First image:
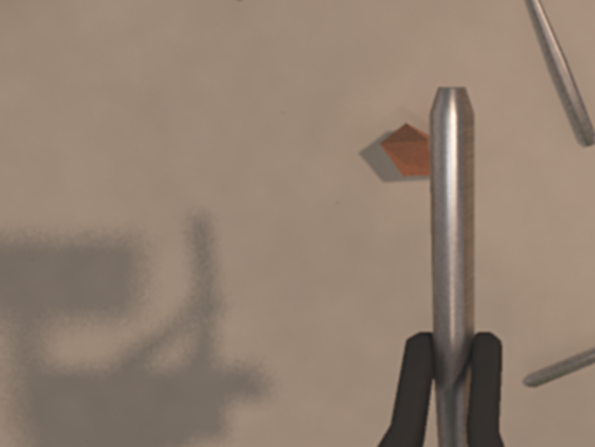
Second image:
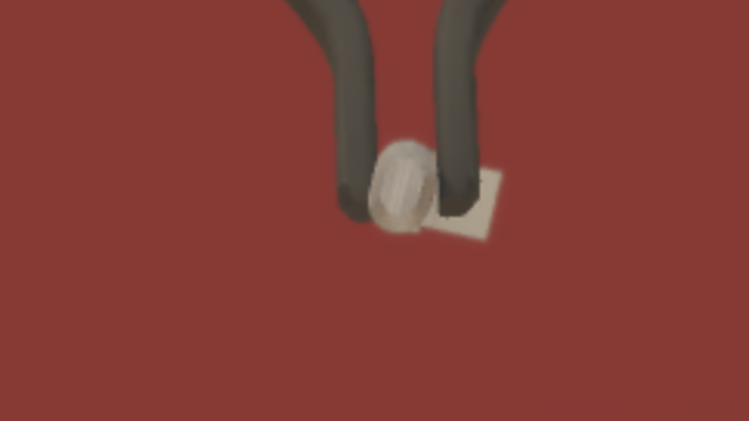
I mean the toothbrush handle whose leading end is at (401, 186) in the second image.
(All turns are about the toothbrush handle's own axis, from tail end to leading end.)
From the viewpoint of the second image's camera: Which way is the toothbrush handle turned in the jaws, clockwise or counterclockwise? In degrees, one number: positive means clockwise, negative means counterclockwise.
+15
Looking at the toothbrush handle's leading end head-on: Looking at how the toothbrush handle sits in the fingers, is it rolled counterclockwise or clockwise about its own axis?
Clockwise
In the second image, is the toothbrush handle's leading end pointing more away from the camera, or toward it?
Toward
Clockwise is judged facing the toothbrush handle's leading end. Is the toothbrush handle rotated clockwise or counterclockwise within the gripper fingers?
Clockwise
